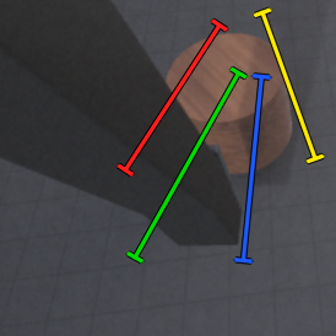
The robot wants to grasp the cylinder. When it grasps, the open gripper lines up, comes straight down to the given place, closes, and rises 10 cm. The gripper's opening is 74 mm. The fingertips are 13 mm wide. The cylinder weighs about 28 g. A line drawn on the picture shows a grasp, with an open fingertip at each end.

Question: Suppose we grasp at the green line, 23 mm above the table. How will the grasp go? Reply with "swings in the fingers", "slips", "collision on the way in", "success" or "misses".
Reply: collision on the way in
